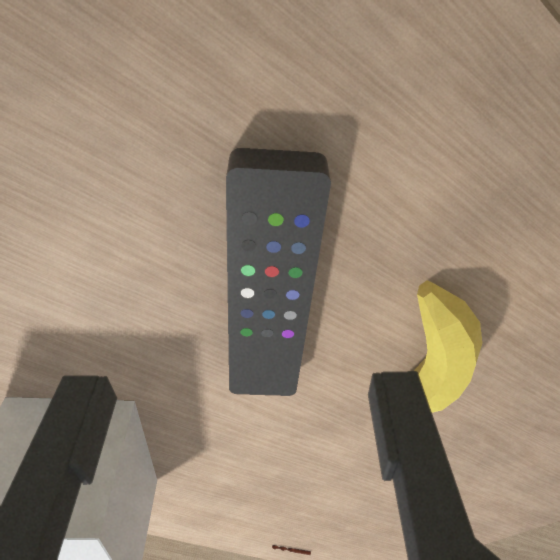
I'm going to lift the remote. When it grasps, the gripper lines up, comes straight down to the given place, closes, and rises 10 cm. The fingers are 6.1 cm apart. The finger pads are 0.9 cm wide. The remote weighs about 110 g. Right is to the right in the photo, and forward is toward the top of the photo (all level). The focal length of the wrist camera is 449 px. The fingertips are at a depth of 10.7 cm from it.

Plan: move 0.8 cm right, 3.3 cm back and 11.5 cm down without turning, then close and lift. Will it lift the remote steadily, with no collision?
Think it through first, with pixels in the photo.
Open fingertips: (210, 218) and (338, 217)
Their height above the table: 1.1 cm
Way in: clear.
The fingers overlap it by 0.8 cm from their tips.
Width at the pads: 4.5 cm
Once gripped, the pads press on it about 5° from head-on.
Weight: about 110 g
Center of mass: (269, 297), 5.6 cm horizontally from the middle of where it's gripped
The pads can hold that.
Answer: Yes.

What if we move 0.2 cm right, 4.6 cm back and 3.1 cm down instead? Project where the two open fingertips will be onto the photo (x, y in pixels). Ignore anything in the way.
(174, 384) and (345, 382)
